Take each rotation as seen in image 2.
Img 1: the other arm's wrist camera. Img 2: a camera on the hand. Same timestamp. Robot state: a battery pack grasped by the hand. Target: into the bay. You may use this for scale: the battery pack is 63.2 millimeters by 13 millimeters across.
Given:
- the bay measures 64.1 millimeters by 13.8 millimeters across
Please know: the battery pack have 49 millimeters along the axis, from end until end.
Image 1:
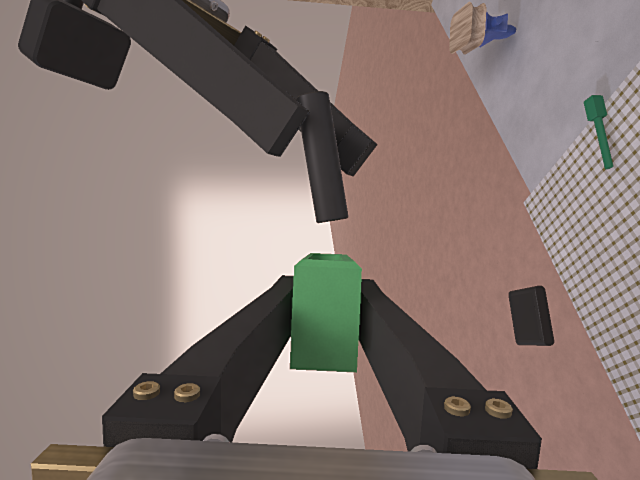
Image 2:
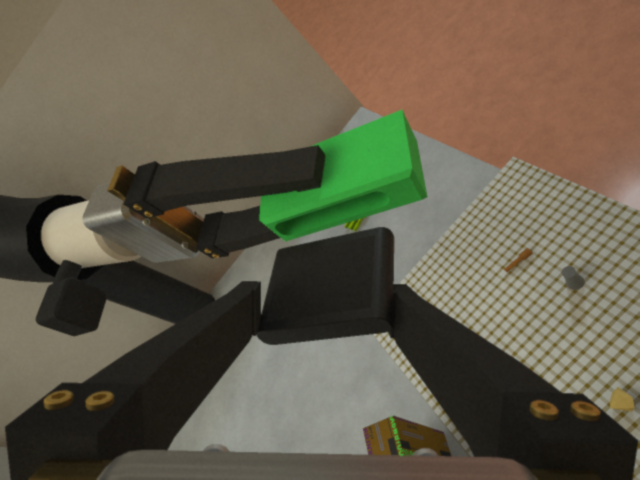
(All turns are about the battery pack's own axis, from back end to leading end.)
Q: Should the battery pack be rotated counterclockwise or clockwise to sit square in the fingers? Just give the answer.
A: Clockwise
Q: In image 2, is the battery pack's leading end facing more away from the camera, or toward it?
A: Away
